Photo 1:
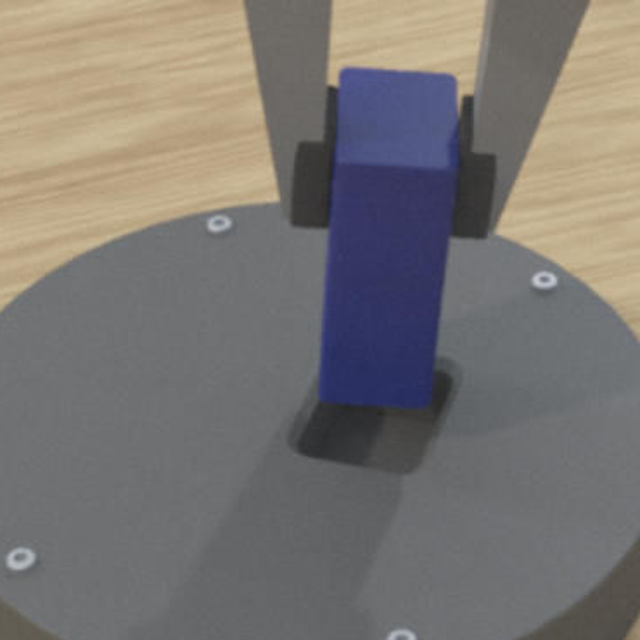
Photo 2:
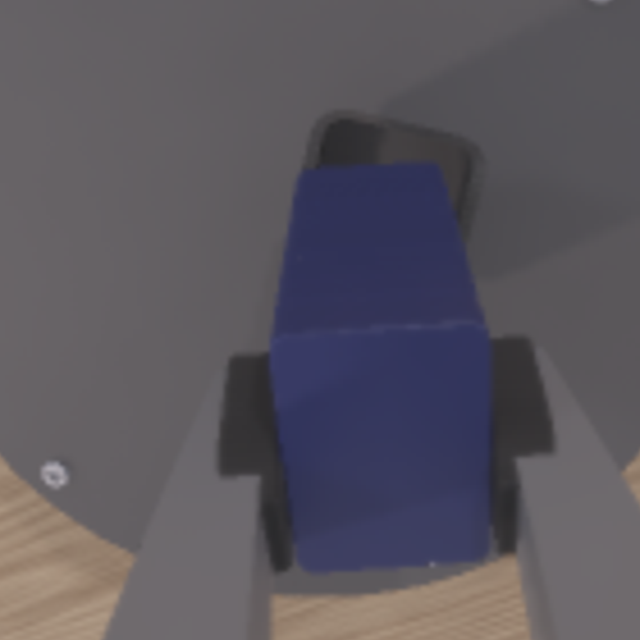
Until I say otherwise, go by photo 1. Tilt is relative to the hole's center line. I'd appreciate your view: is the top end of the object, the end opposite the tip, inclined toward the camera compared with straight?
Yes
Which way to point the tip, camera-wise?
Toward the camera.
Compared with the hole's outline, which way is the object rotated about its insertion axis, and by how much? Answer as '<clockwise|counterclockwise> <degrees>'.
counterclockwise 16
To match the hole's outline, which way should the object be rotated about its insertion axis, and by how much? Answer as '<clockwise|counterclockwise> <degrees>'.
clockwise 16
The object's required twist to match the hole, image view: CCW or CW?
CW
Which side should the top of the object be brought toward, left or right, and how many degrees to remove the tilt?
Left, 5°
